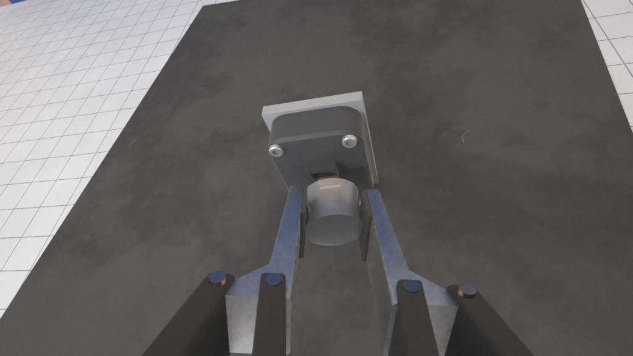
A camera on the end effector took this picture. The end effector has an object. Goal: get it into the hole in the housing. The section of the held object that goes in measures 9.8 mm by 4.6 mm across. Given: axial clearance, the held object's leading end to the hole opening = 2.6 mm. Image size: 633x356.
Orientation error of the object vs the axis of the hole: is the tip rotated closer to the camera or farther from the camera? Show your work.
Tip at (329,179)
20 mm back along its center line: (332,212)
If it were straight, that would be at (328,216)
The difference has a component of 3.5 px closer to the camera
At about 1.17 px/mm, that's 3.5 / 1.17 = 3.0 mm
Its back end leans asin(3.0 / 20) = 9° that way, so its tip points farther from the camera
Final answer: Farther
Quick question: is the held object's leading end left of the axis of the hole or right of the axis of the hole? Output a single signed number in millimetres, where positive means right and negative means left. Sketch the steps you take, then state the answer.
Tip at (329,179), hole at (321,176)
Gap along the axis ≈ 2.6 mm
Pushed straight in, it lands at (329,175)
Its miss has a component of 7.8 px right
Scale that way ≈ 2.09 px/mm
Offset = 7.8 / 2.09 = 3.7 mm
Final answer: 3.7
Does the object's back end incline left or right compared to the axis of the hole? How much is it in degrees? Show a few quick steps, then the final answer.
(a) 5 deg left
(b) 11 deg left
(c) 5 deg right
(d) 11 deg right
Tip at (329,179)
20 mm back along its center line: (332,212)
If it were straight, that would be at (328,216)
The difference has a component of 3.6 px right
At about 2.29 px/mm, that's 3.6 / 2.29 = 1.6 mm
Its back end leans asin(1.6 / 20) = 5° that way, so its tip points left
Final answer: c
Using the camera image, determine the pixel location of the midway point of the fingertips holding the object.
(333,209)
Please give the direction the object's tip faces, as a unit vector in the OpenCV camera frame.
[-0.03, -0.71, 0.70]
